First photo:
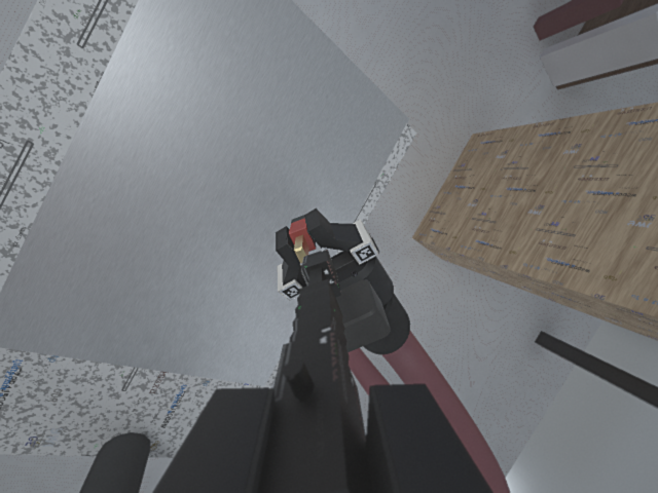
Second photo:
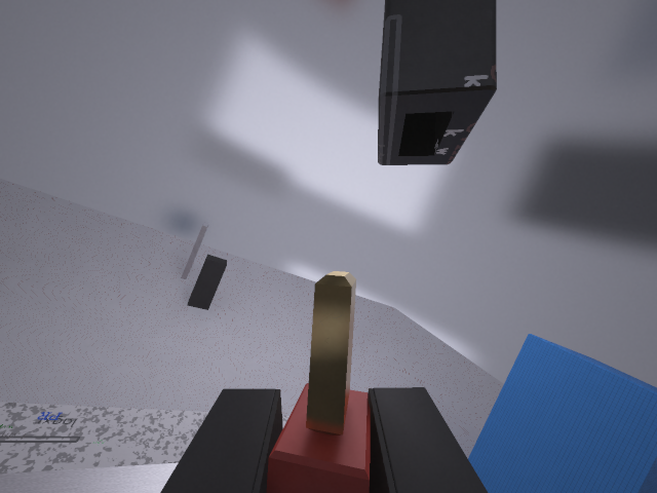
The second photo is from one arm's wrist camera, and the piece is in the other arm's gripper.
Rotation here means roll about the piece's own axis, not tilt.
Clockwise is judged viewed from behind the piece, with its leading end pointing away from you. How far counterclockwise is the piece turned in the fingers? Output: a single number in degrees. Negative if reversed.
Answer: 19.4
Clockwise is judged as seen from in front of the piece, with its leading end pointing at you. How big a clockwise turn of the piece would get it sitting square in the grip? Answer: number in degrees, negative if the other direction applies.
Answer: -19.4
